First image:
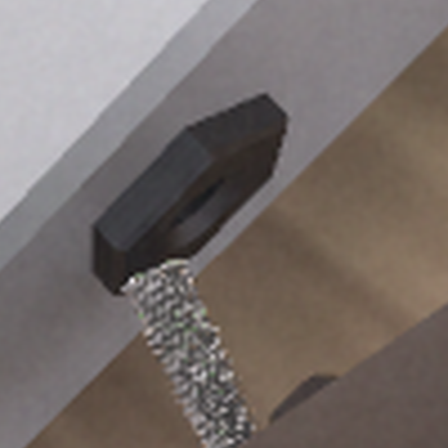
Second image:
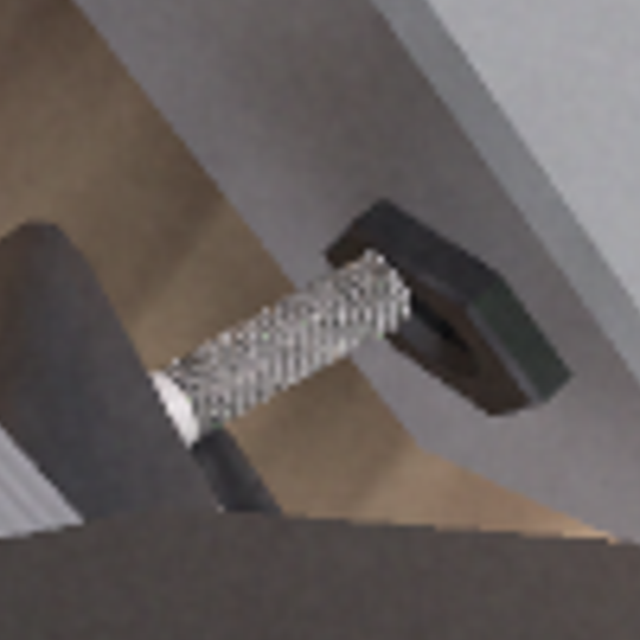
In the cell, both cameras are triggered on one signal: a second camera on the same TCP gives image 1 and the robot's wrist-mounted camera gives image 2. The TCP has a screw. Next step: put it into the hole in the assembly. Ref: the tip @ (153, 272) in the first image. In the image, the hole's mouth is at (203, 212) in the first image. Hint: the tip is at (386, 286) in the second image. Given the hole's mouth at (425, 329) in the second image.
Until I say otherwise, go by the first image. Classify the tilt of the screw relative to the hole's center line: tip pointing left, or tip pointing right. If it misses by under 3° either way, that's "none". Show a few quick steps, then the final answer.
Tip at (153, 272)
10 mm back along its center line: (227, 432)
If it were straight, that would be at (269, 402)
The difference has a component of 51.9 px left
At about 17.78 px/mm, that's 51.9 / 17.78 = 2.9 mm
Its rear end leans asin(2.9 / 10) = 17° that way, so its tip points right
Answer: Right
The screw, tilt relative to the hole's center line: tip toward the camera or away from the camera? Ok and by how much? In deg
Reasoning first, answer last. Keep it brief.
If it were straight, the screw would be seen about 76° from end-on
It's seen about 81° from end-on
Its rear end leans 81 - 76 = 5° away from the camera, so its tip points toward the camera
Answer: Toward, 5°
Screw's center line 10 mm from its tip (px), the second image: (217, 382)
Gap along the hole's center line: 0.7 mm
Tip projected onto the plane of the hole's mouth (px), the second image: (396, 277)
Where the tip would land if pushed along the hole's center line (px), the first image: (145, 263)
